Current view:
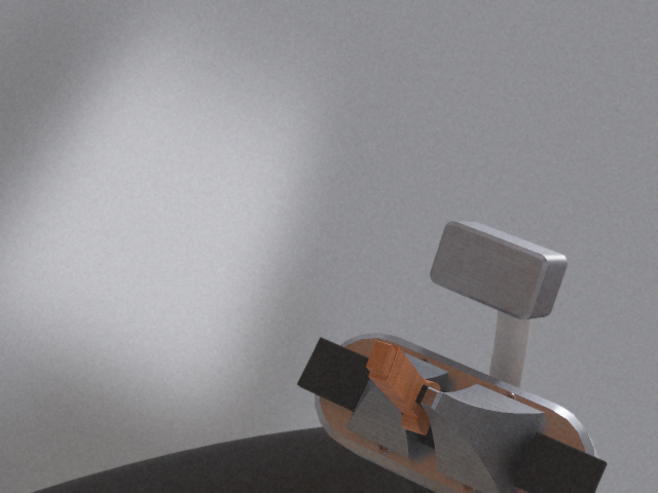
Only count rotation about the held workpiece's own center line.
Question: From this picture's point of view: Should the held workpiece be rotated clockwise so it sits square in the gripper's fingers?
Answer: Yes

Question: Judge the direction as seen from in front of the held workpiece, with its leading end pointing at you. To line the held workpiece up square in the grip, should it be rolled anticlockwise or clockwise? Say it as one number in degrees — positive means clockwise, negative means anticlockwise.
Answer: +7

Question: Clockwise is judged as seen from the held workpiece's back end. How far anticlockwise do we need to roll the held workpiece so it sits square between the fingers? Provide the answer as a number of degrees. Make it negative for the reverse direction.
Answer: +7

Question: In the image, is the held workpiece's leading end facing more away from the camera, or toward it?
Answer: Toward

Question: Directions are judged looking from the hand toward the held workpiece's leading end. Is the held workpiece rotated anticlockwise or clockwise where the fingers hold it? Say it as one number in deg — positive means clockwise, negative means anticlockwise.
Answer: +7
